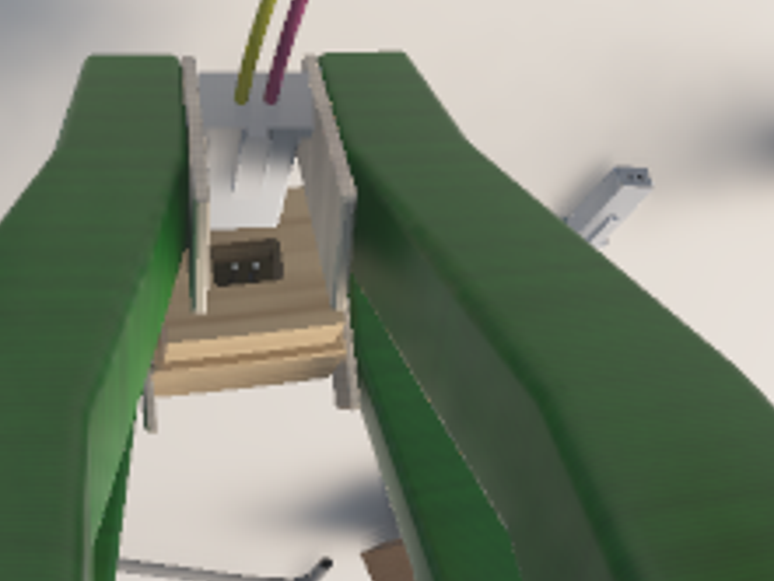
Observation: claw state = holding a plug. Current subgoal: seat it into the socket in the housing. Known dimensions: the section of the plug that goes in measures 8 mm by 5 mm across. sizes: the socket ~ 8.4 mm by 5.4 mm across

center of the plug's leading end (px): [235, 206]
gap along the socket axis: 30.0 mm
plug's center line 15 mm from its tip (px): [249, 131]
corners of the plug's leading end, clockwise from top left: [193, 183], [274, 183], [277, 229], [194, 229]
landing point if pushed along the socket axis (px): [212, 293]

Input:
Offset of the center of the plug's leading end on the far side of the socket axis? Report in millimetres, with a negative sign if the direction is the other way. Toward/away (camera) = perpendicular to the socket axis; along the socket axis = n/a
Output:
-5.0

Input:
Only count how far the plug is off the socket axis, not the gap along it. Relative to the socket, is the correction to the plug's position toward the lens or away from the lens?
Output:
Away from the lens

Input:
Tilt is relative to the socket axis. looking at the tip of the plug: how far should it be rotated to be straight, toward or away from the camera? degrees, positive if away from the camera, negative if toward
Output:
+5°
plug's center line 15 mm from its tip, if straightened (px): [250, 146]
